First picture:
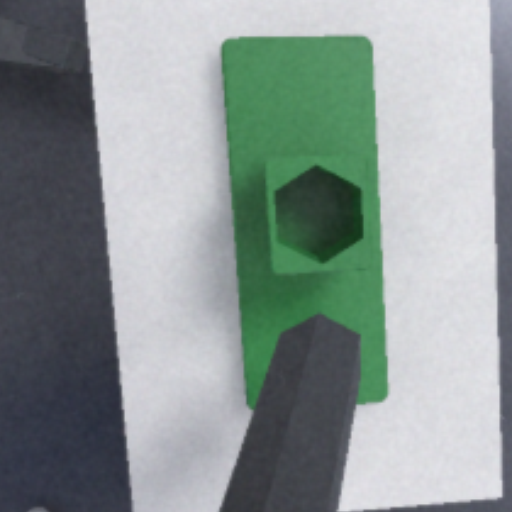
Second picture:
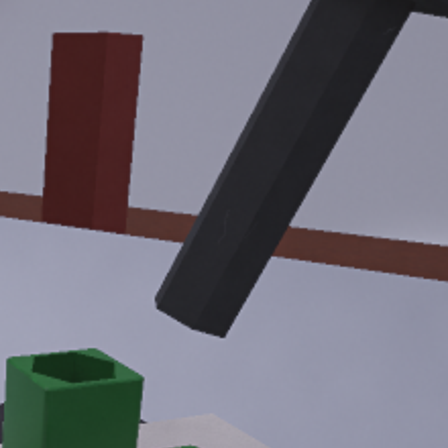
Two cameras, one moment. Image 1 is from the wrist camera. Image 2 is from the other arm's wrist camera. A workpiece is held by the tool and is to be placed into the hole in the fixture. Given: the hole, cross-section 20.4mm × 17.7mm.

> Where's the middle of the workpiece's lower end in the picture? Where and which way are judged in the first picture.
[321, 354]

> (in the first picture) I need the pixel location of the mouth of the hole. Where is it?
[319, 214]

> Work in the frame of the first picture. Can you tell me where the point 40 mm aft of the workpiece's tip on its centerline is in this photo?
[292, 468]

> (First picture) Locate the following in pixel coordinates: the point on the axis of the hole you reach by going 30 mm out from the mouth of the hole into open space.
[328, 221]

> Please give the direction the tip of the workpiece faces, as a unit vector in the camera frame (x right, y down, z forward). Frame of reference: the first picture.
[0.01, -0.47, 0.88]

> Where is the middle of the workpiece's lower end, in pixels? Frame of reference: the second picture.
[188, 317]

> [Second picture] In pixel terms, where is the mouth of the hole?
[73, 366]

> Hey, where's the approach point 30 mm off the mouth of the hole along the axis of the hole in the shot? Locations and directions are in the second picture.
[84, 230]

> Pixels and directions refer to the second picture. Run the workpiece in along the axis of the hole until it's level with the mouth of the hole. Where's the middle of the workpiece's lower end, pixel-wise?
[183, 357]

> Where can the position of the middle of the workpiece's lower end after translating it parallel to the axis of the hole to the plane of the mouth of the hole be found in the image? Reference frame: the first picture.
[318, 346]

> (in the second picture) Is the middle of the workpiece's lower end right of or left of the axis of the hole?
Right

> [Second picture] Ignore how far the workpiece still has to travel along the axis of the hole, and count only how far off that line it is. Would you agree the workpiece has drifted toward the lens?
No

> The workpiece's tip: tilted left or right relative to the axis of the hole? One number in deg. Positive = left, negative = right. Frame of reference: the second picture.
21

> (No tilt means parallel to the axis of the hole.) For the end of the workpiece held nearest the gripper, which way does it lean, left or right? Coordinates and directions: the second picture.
right

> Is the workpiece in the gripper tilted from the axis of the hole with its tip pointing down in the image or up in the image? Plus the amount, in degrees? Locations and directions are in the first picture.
Up, 18°

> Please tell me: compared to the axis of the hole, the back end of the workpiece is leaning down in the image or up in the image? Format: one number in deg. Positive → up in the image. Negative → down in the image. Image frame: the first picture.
-18

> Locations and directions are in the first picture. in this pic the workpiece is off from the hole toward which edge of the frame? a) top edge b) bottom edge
b
